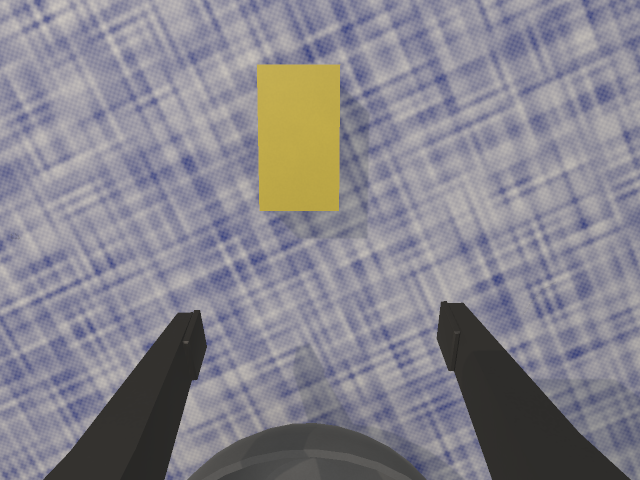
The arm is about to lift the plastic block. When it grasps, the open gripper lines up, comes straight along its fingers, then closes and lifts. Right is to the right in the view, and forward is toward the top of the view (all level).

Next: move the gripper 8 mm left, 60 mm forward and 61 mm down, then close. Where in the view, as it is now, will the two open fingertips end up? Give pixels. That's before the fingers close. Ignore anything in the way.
(214, 147) and (387, 141)

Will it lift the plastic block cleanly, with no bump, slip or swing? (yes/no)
yes

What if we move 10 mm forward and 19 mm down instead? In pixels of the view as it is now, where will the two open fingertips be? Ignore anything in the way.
(216, 282) and (424, 274)

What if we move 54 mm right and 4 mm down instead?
(370, 323) and (597, 315)
